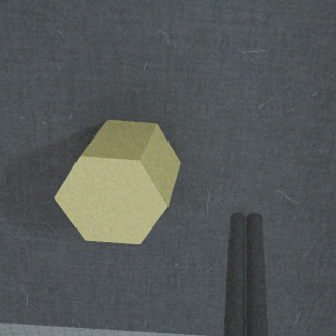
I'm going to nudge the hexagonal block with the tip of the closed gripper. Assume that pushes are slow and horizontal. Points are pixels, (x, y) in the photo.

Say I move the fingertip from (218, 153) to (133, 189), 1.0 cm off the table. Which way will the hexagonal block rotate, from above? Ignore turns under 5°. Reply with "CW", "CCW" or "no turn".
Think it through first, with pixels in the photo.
In the photo, it goes mostly left.
The center of mass is at (123, 178). Projected to the push's height, it's at (128, 168).
The push's line passes below the center of mass.
Pushing left, below the center of mass, turns it clockwise.
Answer: CW
